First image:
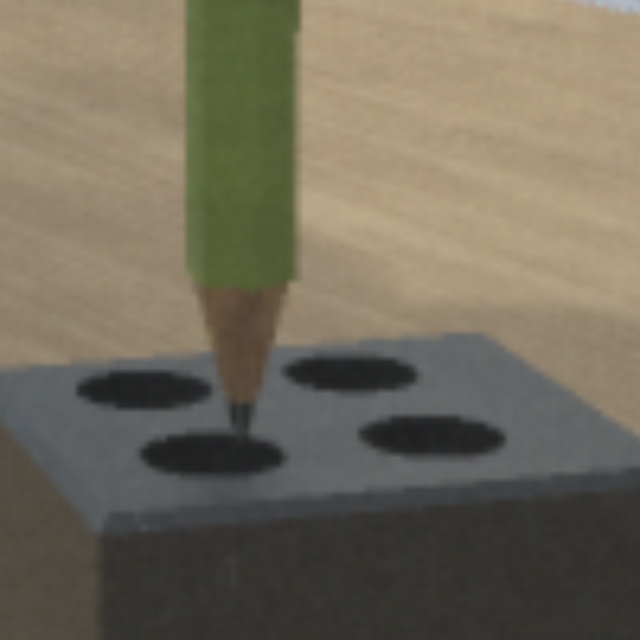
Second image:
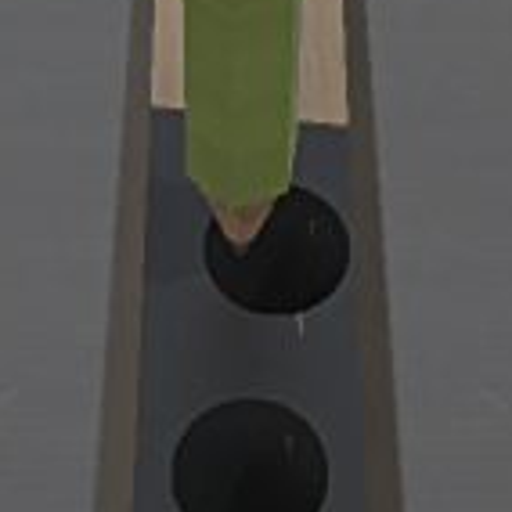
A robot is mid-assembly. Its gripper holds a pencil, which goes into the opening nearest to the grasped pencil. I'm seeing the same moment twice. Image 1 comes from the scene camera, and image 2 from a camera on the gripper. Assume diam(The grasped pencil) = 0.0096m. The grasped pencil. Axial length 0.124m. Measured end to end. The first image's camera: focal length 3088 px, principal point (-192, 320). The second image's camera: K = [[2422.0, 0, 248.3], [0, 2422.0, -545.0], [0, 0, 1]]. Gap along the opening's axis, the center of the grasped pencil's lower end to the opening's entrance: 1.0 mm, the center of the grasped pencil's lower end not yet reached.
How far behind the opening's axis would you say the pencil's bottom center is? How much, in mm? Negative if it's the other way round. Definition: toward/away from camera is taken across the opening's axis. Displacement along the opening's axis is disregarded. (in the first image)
2.0
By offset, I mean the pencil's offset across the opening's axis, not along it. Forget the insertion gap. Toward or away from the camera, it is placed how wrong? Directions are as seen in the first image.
Too far away from the camera
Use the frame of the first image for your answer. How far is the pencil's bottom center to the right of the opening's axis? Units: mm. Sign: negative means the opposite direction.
2.5
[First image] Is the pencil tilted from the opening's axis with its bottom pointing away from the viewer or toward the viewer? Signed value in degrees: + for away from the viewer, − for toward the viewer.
0
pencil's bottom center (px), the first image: (241, 436)
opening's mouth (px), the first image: (211, 454)
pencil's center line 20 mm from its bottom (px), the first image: (241, 210)
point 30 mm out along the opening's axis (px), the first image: (216, 111)
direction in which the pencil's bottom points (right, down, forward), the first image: [0.03, 0.96, 0.26]
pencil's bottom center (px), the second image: (240, 249)
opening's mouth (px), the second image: (276, 248)
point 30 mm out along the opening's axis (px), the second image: (279, 41)
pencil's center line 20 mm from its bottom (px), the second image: (242, 118)
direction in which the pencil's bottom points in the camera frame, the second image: [-0.01, 0.75, 0.67]
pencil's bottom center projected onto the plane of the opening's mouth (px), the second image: (240, 256)
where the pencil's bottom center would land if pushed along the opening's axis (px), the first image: (241, 448)
